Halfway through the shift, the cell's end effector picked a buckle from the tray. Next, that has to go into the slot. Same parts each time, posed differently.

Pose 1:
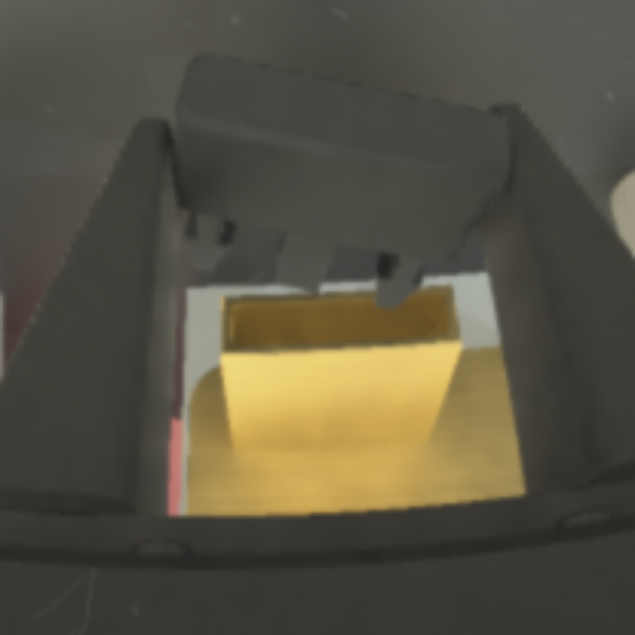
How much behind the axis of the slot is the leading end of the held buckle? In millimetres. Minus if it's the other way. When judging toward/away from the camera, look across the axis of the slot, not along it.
+1
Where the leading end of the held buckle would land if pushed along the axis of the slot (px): [298, 310]

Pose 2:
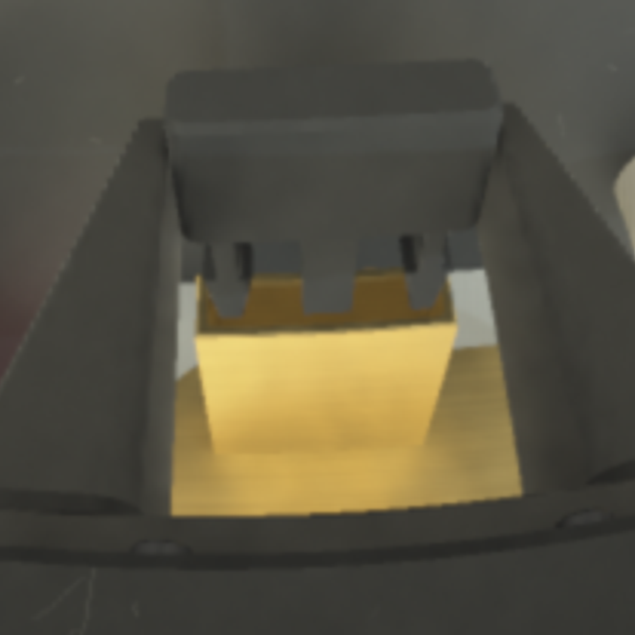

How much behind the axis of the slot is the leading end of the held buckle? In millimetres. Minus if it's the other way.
0
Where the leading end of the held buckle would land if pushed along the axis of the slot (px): [325, 300]
